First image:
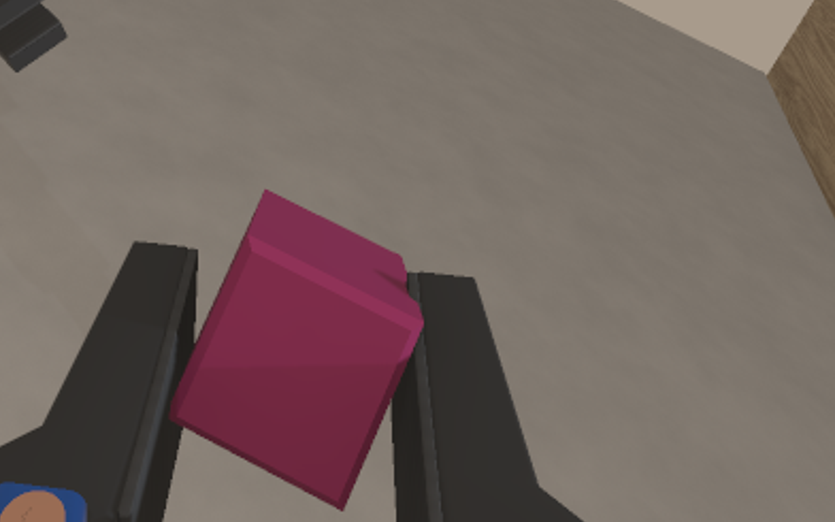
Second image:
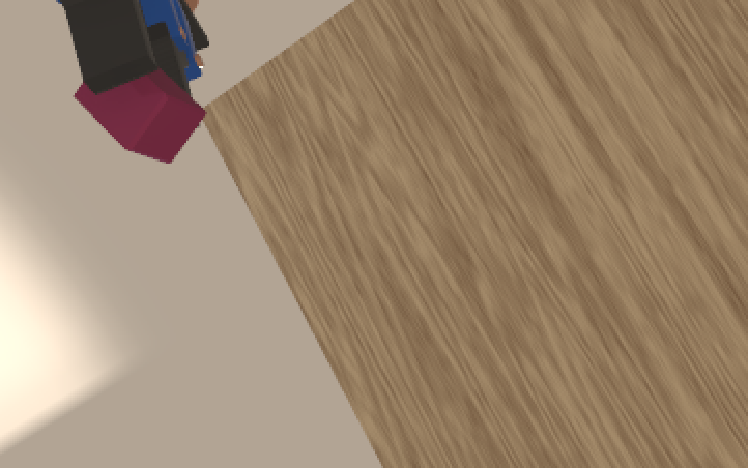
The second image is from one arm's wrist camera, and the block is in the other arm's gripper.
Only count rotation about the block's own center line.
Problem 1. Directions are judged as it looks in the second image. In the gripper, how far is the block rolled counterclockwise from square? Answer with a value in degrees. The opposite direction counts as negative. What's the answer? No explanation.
20
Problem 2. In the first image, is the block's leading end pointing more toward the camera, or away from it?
Away
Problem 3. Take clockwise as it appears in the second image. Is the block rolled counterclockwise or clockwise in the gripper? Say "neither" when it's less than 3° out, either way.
Counterclockwise
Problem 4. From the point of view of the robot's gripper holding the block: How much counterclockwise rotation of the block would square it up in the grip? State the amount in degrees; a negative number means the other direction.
20
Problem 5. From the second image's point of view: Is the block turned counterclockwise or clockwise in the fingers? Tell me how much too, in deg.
Counterclockwise, 20°
